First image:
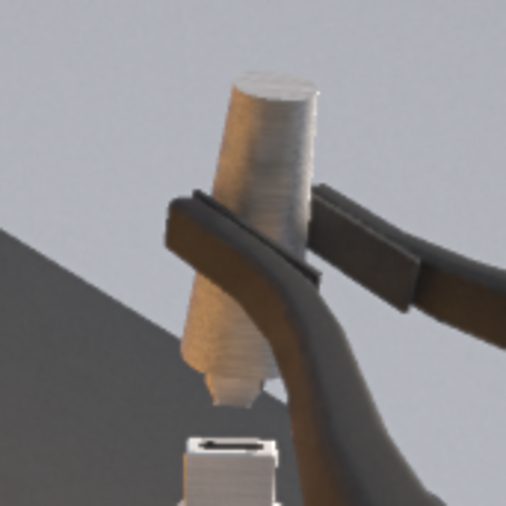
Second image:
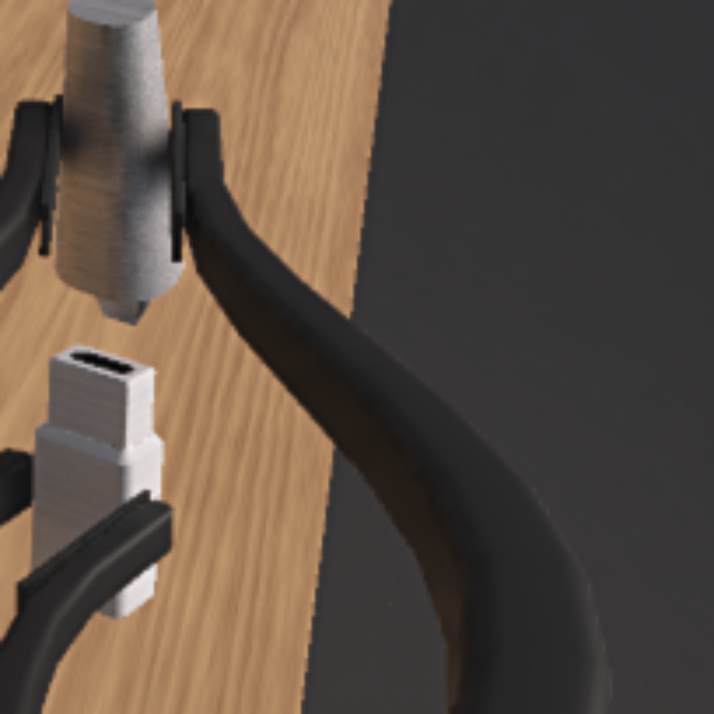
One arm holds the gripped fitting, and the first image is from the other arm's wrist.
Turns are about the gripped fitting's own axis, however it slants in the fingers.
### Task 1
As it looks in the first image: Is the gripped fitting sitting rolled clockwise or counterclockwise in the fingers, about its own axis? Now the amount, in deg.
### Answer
29.3 degrees clockwise

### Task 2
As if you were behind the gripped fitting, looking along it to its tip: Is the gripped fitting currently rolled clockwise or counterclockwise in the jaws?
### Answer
clockwise
